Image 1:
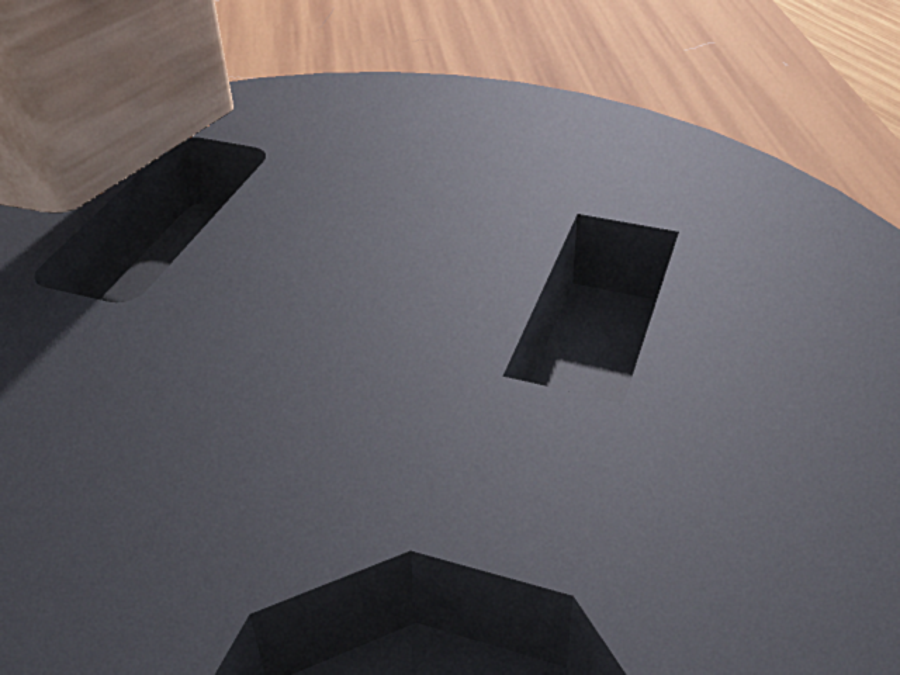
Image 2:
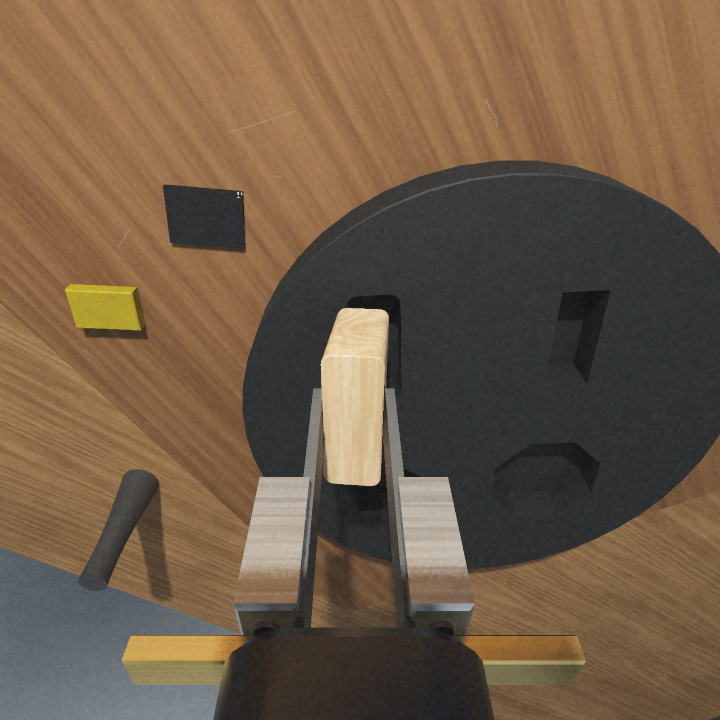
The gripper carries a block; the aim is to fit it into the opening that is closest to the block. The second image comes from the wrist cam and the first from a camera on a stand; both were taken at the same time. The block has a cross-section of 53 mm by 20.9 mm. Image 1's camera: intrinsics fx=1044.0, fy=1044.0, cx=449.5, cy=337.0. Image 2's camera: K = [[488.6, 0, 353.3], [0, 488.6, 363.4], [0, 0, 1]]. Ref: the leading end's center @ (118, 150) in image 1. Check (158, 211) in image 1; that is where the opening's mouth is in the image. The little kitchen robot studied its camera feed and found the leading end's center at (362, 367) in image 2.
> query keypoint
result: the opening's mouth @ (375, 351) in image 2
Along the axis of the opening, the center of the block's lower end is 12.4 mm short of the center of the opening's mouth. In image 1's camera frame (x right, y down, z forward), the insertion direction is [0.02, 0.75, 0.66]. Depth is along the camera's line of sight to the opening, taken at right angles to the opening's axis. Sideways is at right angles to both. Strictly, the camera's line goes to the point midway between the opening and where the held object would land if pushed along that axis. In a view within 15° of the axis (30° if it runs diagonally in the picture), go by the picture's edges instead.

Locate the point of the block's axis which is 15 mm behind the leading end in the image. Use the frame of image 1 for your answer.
(98, 73)
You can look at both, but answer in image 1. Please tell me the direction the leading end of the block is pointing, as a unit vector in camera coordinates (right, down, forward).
[0.06, 0.84, 0.54]
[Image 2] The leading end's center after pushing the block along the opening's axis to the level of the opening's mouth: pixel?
(361, 351)
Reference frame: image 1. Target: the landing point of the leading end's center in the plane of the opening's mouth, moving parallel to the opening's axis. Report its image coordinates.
(132, 205)
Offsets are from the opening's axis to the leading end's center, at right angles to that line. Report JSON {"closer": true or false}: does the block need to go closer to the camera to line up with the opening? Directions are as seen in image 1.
{"closer": true}
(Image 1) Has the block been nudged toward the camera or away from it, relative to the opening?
Away from it
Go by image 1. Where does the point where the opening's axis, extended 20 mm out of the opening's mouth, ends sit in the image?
(136, 120)
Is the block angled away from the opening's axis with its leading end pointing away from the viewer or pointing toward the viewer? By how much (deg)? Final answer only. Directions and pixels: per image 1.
9° toward
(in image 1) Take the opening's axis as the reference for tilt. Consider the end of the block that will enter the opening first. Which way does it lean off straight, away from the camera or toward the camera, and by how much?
Toward the camera, 9°
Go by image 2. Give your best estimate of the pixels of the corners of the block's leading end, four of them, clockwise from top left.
(338, 308), (388, 310), (383, 420), (339, 417)
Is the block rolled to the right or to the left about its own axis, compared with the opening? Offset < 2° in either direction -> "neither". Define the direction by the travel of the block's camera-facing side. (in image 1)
left
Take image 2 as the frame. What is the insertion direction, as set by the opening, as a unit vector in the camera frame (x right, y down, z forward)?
[0.00, -0.56, 0.83]
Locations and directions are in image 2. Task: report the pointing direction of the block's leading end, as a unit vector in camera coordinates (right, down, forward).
[0.09, -0.45, 0.89]
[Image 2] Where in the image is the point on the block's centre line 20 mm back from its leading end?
(358, 390)
